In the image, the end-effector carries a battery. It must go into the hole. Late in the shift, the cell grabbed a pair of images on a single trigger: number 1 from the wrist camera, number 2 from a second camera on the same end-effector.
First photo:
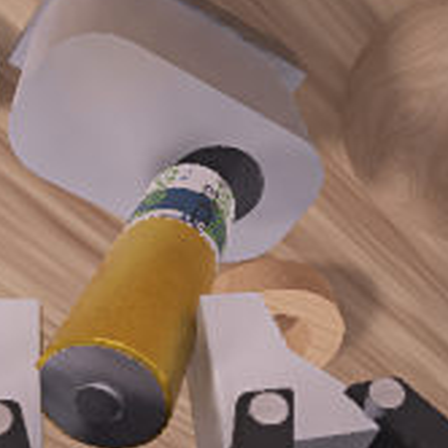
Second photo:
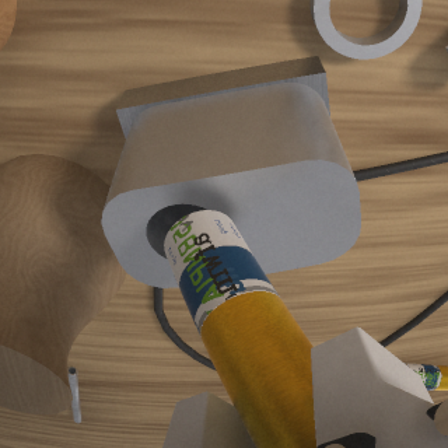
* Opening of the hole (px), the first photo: [214, 187]
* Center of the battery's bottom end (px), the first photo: [190, 205]
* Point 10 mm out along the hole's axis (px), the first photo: [220, 215]
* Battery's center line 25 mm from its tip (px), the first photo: [165, 260]
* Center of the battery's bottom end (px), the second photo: [200, 239]
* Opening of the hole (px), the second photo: [186, 235]
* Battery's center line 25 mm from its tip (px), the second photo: [239, 315]
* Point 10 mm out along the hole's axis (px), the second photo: [184, 263]
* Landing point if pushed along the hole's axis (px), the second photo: [200, 223]
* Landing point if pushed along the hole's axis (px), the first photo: [188, 189]
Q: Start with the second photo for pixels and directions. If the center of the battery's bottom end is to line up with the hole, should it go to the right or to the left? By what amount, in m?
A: Left, 0.0034 m
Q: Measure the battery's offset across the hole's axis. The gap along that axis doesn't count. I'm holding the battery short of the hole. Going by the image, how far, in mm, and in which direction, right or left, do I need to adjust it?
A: 3.4 mm, left
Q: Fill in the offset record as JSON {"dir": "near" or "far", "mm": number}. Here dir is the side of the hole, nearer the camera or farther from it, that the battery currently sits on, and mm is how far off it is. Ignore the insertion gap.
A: {"dir": "near", "mm": 4.5}
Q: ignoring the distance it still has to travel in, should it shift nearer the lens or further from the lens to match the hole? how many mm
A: further from the lens, 4.5 mm
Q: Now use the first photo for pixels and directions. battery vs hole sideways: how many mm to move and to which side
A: 5.6 mm, right
